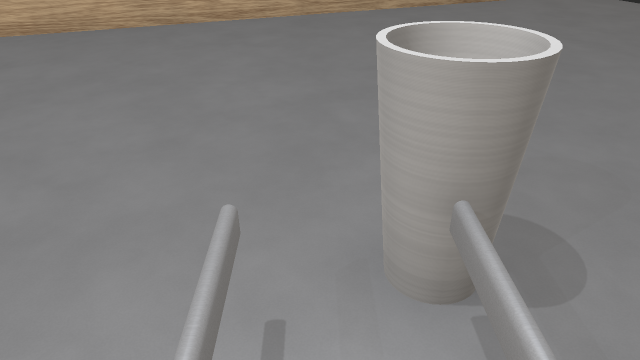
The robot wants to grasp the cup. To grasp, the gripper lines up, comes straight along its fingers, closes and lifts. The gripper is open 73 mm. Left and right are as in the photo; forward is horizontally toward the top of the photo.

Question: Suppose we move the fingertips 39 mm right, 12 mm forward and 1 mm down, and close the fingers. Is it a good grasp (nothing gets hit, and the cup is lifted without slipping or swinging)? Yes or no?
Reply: No

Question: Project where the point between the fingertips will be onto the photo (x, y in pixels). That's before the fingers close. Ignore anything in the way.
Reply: (448, 201)

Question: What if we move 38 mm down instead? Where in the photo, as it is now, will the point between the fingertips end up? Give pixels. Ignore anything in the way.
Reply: (343, 299)

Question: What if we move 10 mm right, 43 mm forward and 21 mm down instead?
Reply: (361, 201)

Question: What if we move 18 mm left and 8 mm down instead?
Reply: (295, 236)

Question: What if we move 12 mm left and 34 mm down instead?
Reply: (313, 290)
